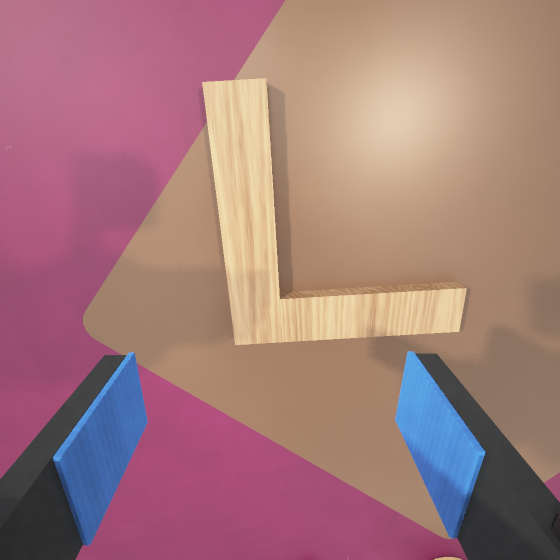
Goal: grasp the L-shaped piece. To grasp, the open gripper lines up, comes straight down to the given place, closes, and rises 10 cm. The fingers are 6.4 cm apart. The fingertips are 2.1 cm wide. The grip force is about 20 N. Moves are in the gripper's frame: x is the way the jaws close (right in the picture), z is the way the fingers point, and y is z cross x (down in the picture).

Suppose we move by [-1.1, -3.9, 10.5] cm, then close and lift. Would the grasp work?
Yes

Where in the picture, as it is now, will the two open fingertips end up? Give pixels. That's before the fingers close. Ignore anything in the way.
[187, 184] and [313, 185]

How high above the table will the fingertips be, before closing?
0.7 cm

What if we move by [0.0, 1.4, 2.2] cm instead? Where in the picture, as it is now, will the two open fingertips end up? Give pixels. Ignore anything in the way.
[173, 376] and [369, 375]

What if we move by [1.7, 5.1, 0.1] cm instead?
[223, 519] and [428, 515]
